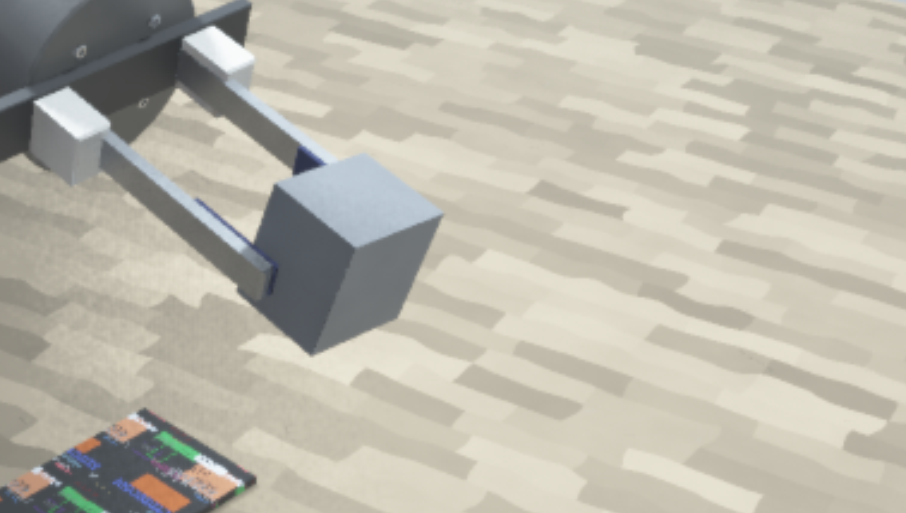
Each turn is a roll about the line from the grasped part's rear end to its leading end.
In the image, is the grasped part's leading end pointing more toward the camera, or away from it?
toward
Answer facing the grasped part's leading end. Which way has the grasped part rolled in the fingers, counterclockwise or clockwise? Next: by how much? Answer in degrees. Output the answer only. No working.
10° clockwise
